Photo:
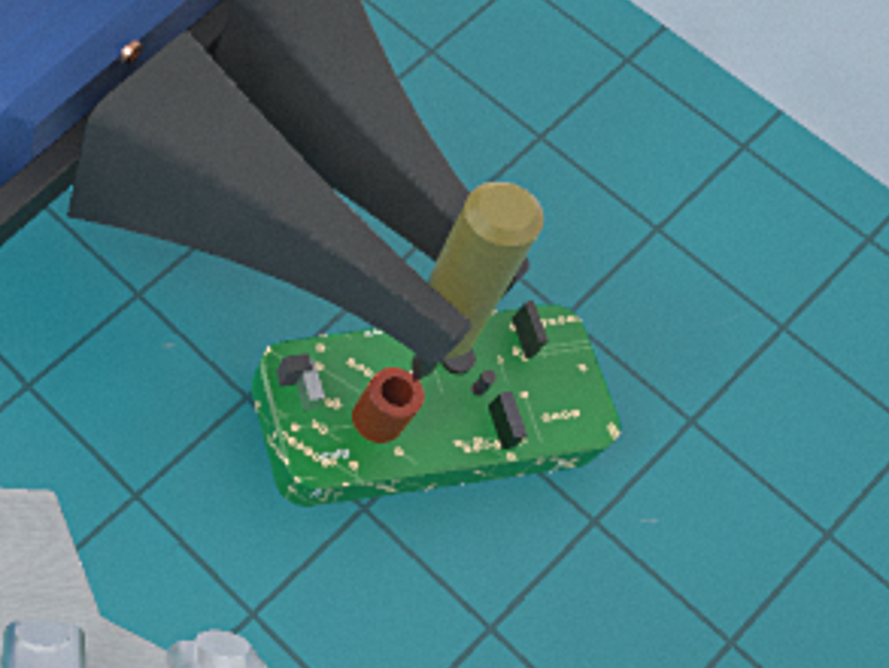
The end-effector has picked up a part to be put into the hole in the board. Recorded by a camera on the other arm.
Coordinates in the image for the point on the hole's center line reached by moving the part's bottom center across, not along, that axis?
[403, 382]

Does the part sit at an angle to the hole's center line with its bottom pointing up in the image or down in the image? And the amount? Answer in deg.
down, 3°

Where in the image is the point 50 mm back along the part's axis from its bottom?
[478, 260]

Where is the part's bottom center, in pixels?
[414, 380]

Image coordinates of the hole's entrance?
[397, 391]

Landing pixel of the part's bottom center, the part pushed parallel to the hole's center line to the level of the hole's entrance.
[408, 389]

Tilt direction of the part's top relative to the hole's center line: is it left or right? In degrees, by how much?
left, 2°

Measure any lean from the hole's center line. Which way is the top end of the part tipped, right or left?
It's tipped left.

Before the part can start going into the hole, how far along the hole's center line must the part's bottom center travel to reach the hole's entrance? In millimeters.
4.9 mm
